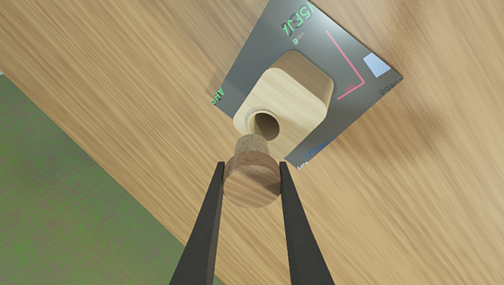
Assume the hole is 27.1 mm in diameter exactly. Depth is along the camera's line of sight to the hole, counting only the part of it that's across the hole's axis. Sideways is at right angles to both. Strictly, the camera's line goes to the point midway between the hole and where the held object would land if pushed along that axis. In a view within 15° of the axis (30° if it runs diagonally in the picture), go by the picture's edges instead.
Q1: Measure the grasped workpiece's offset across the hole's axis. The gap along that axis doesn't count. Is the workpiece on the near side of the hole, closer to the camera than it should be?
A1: No
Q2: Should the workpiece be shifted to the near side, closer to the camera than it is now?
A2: Yes
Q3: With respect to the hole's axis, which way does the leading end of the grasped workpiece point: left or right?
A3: Left
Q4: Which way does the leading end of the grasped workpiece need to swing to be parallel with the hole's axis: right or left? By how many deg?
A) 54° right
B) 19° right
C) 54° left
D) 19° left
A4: B
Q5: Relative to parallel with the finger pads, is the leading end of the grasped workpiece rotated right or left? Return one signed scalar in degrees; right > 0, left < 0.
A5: 0
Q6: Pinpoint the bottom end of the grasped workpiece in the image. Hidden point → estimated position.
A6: (251, 147)
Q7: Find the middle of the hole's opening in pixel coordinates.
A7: (264, 127)
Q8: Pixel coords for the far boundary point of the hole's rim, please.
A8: (257, 137)
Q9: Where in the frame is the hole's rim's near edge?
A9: (271, 115)
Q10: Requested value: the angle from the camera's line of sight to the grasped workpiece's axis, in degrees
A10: 36
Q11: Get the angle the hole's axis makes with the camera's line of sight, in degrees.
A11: 34
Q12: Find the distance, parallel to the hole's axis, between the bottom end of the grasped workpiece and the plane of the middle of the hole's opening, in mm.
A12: 27.2 mm
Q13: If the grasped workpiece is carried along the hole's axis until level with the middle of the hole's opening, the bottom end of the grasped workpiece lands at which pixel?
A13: (262, 130)
